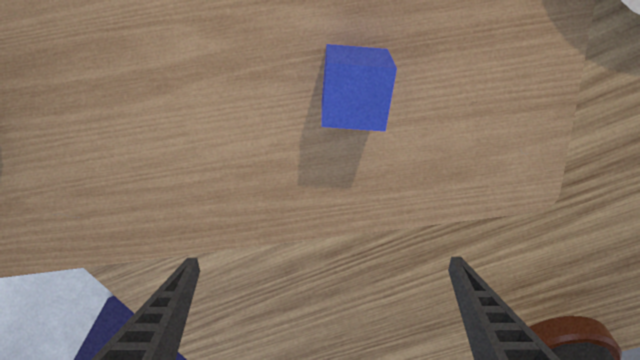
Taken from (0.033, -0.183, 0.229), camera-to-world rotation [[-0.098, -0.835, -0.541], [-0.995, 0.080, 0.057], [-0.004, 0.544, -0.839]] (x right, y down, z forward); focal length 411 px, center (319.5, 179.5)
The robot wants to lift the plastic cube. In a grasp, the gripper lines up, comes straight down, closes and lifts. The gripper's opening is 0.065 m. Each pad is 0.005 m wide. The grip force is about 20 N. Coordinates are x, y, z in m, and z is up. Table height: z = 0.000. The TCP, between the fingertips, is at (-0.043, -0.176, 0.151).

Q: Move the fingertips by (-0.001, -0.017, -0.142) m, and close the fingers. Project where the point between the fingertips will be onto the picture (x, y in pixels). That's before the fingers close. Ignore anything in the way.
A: (353, 77)

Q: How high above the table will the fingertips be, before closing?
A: 0.009 m

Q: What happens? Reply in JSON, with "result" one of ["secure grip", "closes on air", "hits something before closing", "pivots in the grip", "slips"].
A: {"result": "secure grip"}
